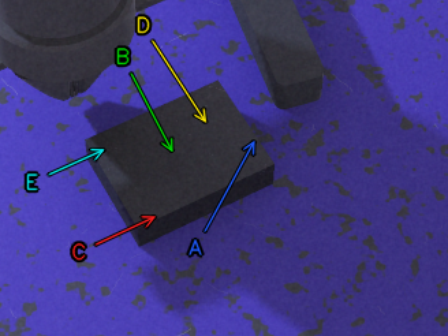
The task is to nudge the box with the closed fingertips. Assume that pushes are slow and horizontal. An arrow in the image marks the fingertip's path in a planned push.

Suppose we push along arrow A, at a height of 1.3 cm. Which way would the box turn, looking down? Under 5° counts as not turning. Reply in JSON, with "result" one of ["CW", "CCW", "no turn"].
{"result": "CCW"}
